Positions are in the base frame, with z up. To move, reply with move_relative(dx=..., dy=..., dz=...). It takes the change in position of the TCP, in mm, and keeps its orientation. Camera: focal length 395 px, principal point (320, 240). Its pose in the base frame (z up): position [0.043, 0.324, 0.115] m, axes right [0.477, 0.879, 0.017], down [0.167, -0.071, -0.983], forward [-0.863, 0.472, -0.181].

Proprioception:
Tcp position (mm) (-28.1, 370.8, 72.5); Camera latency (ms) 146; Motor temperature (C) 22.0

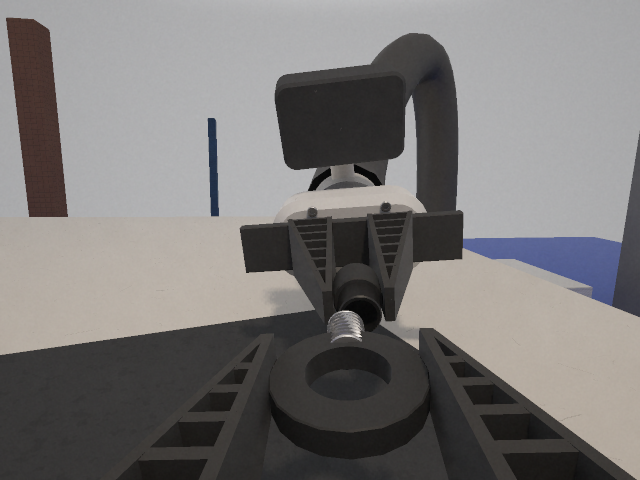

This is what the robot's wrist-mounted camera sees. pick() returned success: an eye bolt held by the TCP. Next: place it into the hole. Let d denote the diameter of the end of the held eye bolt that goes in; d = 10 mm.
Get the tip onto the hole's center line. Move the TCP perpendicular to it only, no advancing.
move_relative(dx=2.1, dy=4.2, dz=-2.7)
